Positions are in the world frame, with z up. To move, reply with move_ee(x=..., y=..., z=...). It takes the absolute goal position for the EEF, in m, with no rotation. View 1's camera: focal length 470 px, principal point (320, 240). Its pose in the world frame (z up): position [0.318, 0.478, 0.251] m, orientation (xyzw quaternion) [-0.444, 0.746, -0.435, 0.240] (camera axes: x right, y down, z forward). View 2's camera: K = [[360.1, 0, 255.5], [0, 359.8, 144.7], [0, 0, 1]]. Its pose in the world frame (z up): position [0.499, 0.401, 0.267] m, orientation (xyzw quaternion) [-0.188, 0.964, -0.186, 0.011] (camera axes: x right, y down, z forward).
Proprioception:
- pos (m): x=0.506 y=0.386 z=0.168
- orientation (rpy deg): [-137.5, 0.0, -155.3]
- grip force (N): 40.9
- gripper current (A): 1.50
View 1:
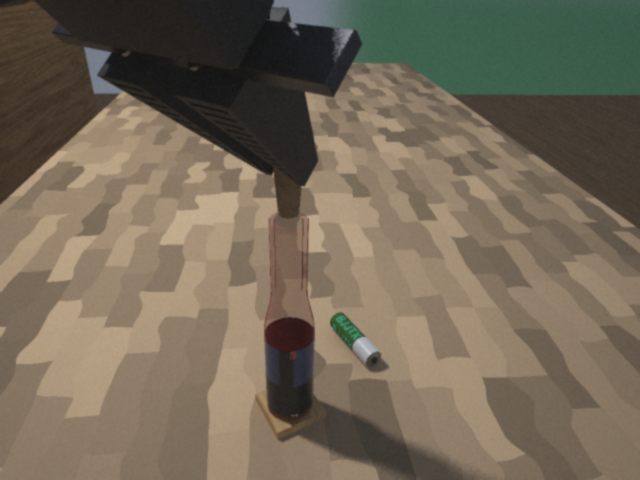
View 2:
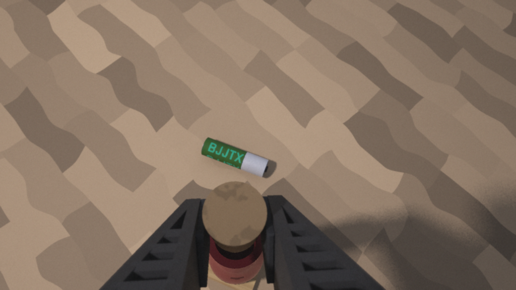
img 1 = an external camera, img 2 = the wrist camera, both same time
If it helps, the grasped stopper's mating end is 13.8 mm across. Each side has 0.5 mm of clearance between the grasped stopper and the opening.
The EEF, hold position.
move_ee(x=0.506, y=0.386, z=0.168)

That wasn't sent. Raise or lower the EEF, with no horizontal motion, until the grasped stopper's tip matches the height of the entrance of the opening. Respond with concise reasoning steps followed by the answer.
Now at x=0.506 y=0.386 z=0.168
Move by x=0.000 y=0.000 z=-0.004
x: 0.506 + 0.000 = 0.506
y: 0.386 + 0.000 = 0.386
z: 0.168 - 0.004 = 0.164
Answer: move_ee(x=0.506, y=0.386, z=0.164)
